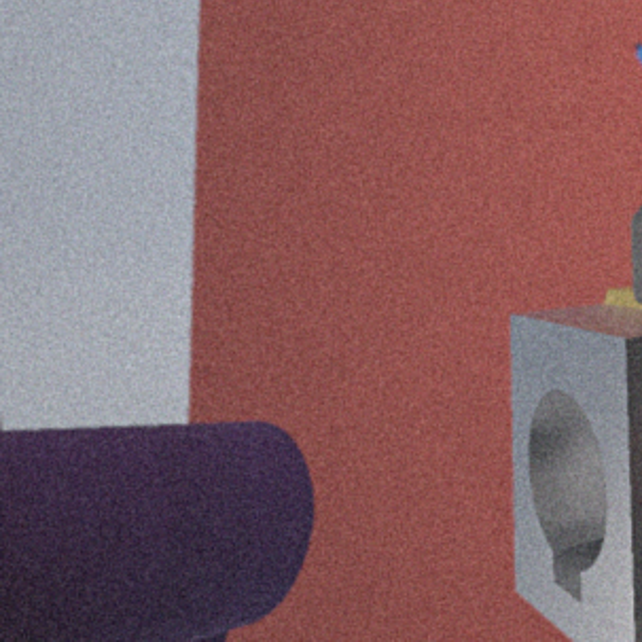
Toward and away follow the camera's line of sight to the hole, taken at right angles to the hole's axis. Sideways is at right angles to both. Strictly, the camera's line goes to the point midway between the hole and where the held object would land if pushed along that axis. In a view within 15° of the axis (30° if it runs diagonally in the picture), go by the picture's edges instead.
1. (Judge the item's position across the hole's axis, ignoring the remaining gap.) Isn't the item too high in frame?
Yes

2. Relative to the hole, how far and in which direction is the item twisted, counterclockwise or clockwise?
It's twisted 9° clockwise.

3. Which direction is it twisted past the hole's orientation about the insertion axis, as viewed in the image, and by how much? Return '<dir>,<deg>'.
clockwise,9

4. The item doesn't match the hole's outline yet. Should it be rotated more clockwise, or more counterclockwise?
It should be rotated more counterclockwise.

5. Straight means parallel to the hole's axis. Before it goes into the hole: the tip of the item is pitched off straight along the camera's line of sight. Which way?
Away from the lens

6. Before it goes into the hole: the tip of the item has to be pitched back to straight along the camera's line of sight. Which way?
Toward the lens

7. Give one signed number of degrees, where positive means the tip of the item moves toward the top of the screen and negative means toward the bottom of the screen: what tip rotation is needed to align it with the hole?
3
